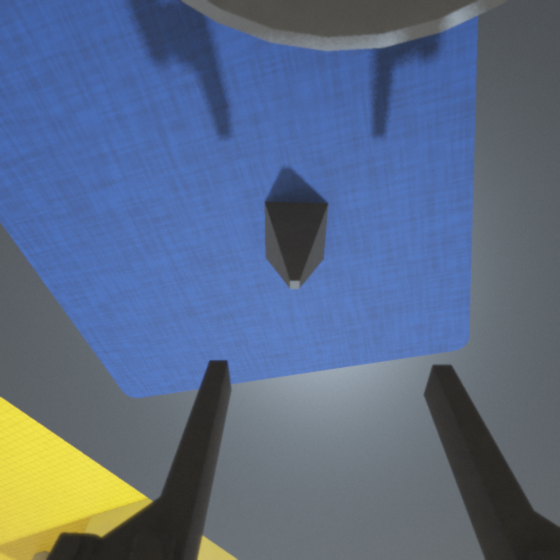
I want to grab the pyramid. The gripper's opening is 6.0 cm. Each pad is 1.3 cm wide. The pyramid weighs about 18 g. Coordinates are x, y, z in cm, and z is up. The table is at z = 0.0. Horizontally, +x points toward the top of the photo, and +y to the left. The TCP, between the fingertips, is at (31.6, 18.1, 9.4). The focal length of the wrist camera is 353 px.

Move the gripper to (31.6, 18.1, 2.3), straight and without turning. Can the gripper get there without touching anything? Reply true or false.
true
